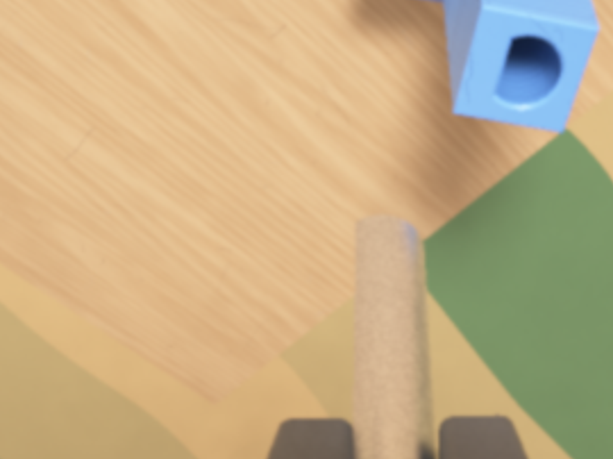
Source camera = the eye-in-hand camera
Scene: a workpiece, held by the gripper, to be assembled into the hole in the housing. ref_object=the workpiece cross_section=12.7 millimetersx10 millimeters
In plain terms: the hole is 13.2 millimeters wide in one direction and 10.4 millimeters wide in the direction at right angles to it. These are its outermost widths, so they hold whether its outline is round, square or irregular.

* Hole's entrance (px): (524, 72)
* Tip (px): (381, 251)
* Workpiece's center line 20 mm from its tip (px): (382, 335)
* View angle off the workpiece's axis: 34.4°
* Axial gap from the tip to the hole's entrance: 47 mm
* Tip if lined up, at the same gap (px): (553, 231)
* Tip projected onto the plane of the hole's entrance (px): (380, 91)
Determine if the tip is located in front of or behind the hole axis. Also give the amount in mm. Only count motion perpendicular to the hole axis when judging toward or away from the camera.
0 mm
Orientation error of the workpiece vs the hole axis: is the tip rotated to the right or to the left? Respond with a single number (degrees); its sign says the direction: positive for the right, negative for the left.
-0.7
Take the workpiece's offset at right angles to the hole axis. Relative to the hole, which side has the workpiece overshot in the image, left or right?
Left
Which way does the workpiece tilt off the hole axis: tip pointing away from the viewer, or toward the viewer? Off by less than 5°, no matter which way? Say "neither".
neither
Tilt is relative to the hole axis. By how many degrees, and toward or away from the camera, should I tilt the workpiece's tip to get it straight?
1.9 degrees, toward the camera.
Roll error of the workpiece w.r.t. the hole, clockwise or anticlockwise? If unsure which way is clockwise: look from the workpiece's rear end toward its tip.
Anticlockwise
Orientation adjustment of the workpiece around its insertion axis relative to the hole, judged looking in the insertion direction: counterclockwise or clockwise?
clockwise
